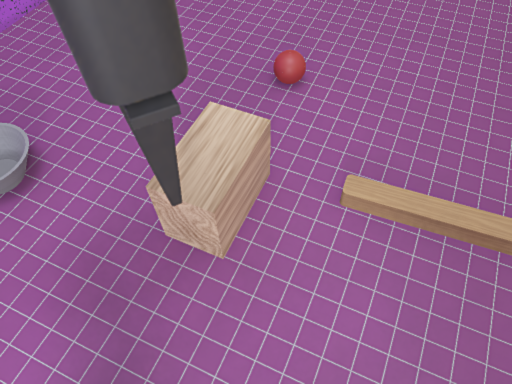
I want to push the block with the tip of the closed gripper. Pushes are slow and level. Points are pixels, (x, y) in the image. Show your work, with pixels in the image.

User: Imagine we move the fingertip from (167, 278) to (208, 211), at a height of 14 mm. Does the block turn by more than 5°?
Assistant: Center of mass: (216, 179)
The line of the push goes through the center of mass.
That leaves almost no lever to turn it.
Answer: No
